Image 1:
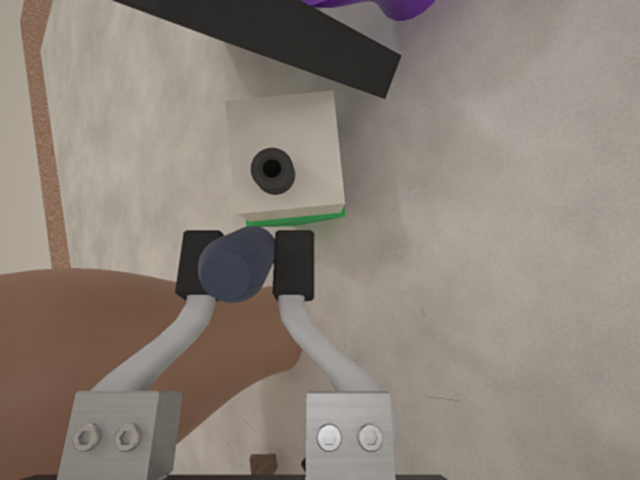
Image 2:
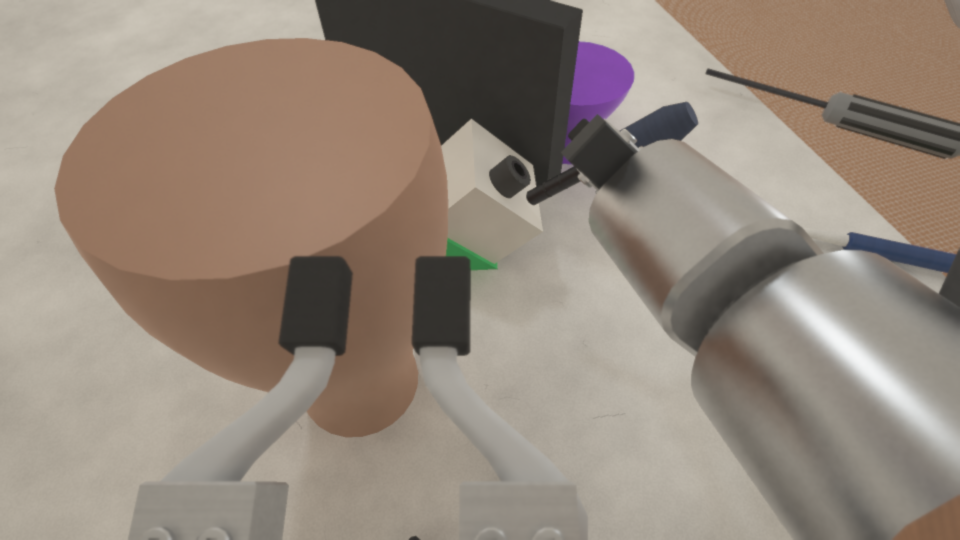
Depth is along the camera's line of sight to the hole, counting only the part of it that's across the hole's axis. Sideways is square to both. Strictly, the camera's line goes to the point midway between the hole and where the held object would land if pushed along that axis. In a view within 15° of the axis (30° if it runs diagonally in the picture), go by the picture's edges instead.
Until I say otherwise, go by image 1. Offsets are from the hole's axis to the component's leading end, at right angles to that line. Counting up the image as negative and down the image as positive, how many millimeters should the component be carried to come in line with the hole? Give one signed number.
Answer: -26.2 mm
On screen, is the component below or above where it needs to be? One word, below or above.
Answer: below
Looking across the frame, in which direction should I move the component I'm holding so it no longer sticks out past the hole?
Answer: To the right.
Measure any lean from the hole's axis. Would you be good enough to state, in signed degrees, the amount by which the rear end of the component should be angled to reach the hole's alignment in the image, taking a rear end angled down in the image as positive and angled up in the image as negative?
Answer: -8°
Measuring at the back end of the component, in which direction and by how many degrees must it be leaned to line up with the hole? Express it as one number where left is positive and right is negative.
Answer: +3°
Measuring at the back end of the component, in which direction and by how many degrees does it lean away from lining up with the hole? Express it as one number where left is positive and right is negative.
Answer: -3°
